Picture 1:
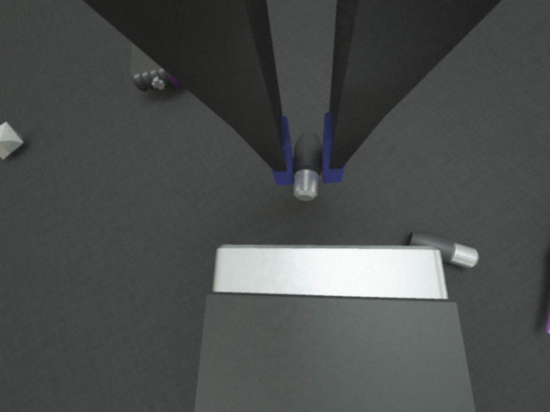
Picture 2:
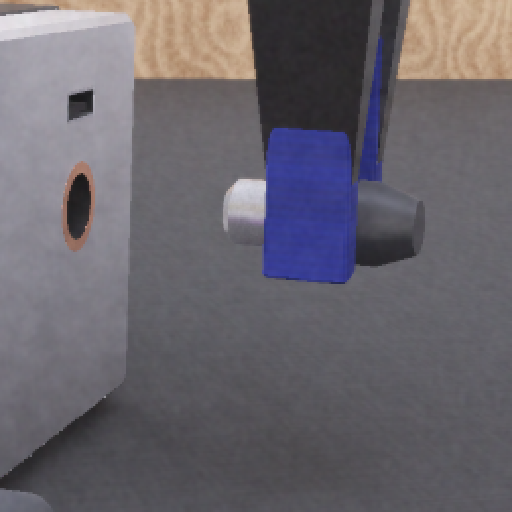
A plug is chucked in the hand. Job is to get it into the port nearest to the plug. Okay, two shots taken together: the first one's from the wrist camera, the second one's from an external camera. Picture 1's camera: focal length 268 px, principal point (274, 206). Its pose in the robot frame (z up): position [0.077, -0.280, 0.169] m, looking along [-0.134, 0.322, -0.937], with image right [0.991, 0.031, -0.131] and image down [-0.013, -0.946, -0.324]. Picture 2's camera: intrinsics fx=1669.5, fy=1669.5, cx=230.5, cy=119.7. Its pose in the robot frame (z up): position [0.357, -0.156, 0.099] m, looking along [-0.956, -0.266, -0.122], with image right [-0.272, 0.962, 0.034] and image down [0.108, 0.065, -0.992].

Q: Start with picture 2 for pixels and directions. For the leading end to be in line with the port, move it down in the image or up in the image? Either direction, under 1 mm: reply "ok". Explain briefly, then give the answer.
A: Leading end at (230, 210), port at (78, 206)
Gap along the axis ≈ 29.0 mm
Pushed straight in, it lands at (77, 197)
Its miss has a component of 8.6 px up in the image
Scale that way ≈ 5.48 px/mm
Offset = 8.6 / 5.48 = 1.6 mm
Final answer: down
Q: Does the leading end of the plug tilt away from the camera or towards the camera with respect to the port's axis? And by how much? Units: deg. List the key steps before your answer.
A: Leading end at (230, 210)
30 mm back along its center line: (394, 225)
If it were straight, that would be at (396, 224)
The difference has a component of 2.0 px towards the camera
At about 0.97 px/mm, that's 2.0 / 0.97 = 2.1 mm
Its back end leans asin(2.1 / 30) = 4° that way, so its leading end points away from the camera
Final answer: 4° away
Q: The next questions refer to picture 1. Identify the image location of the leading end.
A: (305, 197)
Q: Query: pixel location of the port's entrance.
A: (303, 258)
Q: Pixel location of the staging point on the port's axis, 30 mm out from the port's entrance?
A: (303, 197)
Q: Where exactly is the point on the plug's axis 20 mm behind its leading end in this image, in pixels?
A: (307, 161)
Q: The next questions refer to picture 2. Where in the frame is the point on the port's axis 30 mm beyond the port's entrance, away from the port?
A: (236, 219)
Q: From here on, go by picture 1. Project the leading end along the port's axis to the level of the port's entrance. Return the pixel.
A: (305, 257)
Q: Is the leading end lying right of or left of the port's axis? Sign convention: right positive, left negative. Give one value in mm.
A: 0.7
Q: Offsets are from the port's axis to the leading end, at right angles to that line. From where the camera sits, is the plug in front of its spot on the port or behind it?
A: in front
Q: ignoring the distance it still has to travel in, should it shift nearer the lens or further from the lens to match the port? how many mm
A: further from the lens, 1.8 mm
